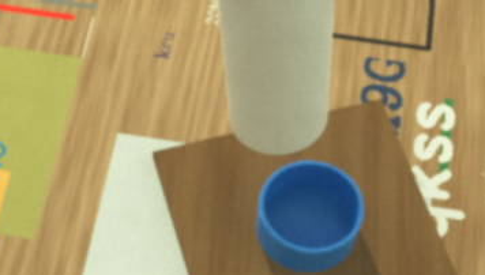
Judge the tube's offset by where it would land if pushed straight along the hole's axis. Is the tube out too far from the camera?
Yes
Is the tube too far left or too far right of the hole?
left
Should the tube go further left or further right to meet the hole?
right
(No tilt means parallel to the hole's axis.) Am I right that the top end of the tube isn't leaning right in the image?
Yes
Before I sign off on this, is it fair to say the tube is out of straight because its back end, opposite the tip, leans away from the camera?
Yes
